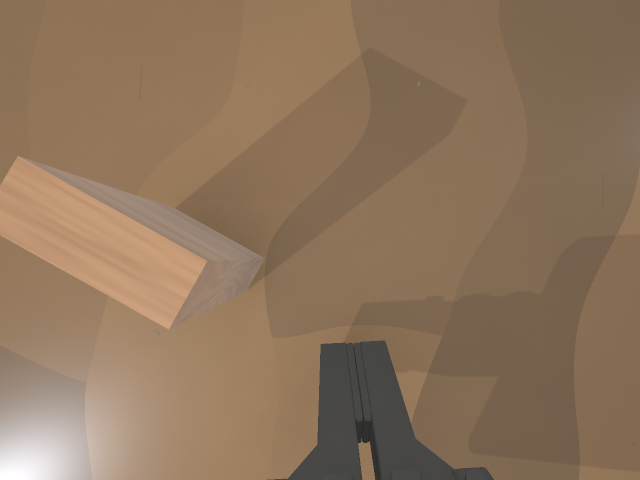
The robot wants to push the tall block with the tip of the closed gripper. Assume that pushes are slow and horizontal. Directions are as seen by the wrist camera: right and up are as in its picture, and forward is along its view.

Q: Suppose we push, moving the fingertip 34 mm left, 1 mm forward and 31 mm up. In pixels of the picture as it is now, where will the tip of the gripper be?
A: (248, 258)

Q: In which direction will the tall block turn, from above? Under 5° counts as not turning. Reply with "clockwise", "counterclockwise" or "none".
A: counterclockwise
